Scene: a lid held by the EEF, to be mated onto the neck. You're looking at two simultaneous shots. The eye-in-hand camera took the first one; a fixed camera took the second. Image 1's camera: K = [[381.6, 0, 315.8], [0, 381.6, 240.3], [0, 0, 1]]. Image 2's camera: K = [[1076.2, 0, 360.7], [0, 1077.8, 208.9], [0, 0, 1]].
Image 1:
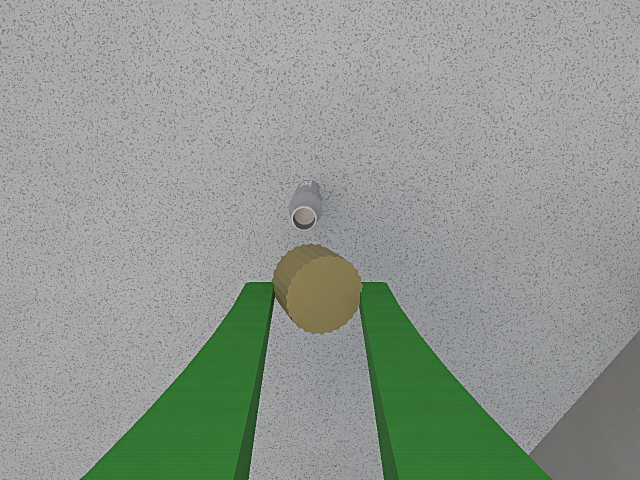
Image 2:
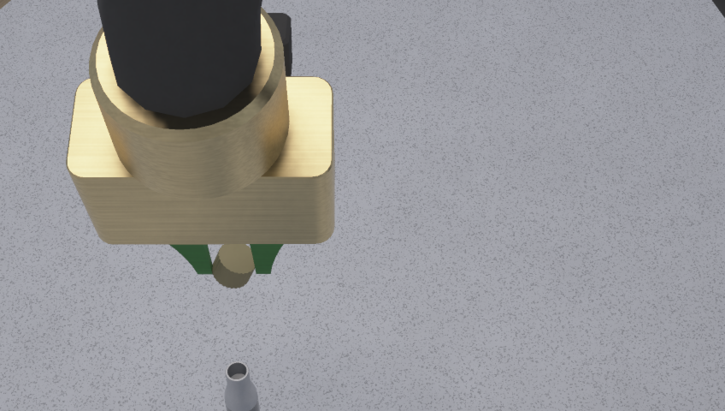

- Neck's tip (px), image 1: (303, 218)
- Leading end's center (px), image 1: (307, 279)
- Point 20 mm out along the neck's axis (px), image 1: (302, 228)
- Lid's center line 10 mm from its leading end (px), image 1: (322, 292)
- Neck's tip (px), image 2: (237, 371)
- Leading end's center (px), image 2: (230, 272)
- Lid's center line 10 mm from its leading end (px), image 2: (236, 260)
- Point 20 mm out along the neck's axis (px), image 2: (233, 351)
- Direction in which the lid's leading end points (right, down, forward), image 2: [-0.37, 0.62, 0.70]
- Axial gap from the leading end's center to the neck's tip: 88 mm
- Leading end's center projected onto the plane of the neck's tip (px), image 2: (244, 368)
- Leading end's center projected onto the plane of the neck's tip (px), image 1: (312, 215)

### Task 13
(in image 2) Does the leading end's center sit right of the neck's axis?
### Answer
Yes

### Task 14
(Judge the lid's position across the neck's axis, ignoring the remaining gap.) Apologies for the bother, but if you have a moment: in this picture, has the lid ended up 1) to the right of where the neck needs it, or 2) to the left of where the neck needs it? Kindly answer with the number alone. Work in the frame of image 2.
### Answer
1

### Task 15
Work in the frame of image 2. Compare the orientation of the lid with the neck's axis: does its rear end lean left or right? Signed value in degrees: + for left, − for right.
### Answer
-21

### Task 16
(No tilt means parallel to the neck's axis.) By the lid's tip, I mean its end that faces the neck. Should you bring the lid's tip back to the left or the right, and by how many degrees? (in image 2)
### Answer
The right, 21°

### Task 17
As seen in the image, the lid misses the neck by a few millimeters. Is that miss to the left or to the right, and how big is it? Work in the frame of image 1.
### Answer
To the right, 4 mm

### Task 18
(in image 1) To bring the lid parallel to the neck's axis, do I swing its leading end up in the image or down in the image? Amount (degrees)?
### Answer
Up, 1°

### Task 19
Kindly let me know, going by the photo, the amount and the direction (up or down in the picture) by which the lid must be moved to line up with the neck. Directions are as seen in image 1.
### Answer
Down, 2 mm
